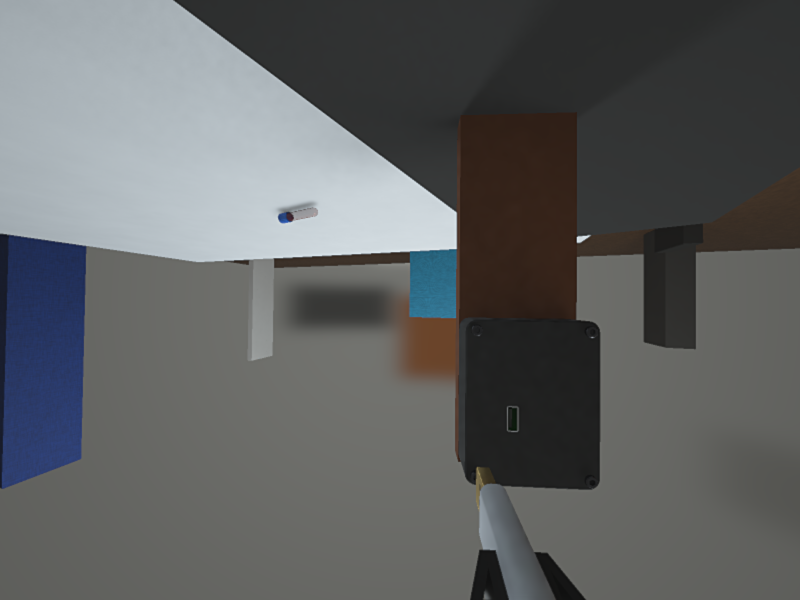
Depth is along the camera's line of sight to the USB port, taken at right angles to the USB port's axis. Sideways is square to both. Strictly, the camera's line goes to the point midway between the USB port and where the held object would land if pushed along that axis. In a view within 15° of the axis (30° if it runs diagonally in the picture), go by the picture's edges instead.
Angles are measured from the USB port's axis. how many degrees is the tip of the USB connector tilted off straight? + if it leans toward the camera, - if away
+2°

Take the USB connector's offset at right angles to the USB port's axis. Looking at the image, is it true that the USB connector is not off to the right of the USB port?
Yes

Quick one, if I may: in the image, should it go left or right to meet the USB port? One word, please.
right

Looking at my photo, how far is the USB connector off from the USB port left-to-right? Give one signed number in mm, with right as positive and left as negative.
-24.7 mm
